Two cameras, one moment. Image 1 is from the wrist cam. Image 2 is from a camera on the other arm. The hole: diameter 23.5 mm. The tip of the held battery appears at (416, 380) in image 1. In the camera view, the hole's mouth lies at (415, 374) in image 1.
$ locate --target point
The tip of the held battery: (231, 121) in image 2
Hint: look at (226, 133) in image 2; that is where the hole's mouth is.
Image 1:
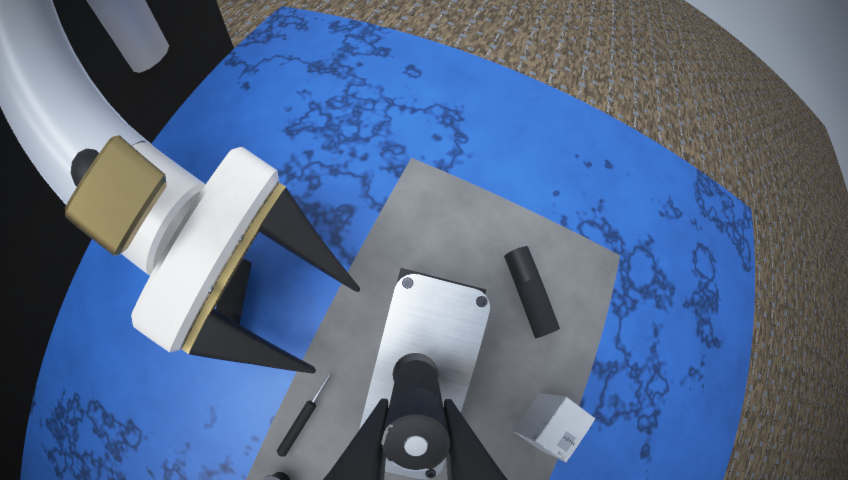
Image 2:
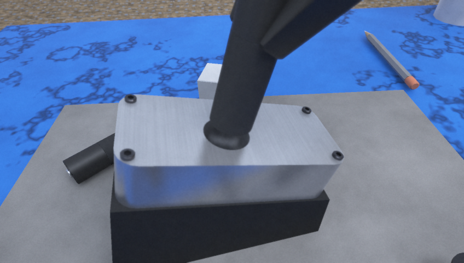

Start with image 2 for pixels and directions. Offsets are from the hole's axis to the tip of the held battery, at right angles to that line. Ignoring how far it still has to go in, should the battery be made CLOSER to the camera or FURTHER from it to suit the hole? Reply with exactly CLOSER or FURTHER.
CLOSER
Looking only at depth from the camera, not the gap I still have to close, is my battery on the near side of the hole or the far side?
It's on the far side.
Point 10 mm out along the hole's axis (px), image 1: (415, 380)
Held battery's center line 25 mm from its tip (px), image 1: (416, 396)
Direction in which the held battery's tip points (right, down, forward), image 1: [-0.02, 0.10, 1.00]
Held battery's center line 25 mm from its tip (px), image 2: (244, 76)
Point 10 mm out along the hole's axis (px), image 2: (231, 117)
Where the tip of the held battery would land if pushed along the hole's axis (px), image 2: (227, 132)
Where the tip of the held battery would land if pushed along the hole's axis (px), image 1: (416, 376)
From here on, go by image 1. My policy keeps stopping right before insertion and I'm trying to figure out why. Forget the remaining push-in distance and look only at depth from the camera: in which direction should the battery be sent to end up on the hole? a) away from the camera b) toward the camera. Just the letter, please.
b
